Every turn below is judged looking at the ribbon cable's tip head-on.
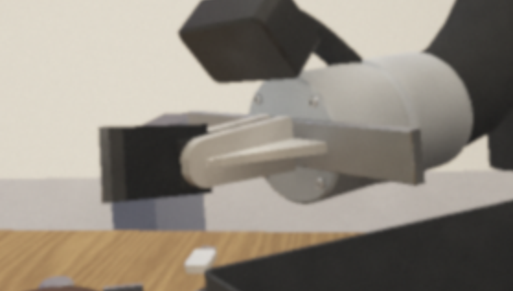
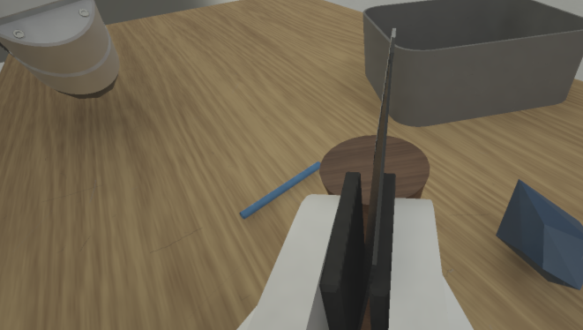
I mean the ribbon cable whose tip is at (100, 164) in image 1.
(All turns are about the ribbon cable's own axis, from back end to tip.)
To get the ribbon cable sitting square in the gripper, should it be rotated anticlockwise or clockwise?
Clockwise
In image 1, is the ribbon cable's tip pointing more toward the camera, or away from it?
Toward
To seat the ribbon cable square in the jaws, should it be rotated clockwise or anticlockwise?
Clockwise
